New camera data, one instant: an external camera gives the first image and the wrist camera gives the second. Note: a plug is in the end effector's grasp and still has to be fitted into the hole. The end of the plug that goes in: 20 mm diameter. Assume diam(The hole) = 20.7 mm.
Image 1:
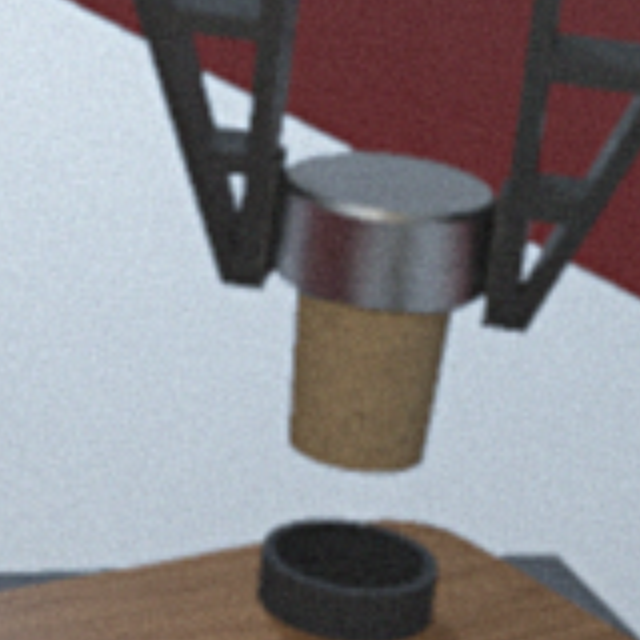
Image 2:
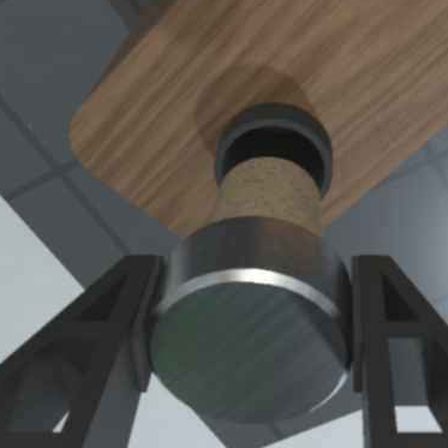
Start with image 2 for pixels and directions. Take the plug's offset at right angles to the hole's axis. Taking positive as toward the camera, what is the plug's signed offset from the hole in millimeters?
+4.5 mm
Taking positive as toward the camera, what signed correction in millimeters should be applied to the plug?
-4.5 mm
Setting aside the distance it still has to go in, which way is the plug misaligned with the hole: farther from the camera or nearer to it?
Nearer
